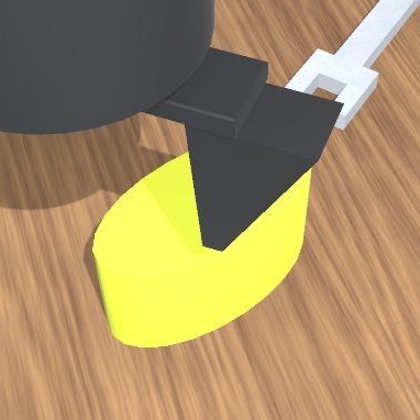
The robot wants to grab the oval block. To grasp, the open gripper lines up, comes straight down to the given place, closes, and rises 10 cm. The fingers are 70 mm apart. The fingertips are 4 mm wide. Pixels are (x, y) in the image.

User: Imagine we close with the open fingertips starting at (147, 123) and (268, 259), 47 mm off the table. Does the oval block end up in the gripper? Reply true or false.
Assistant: false
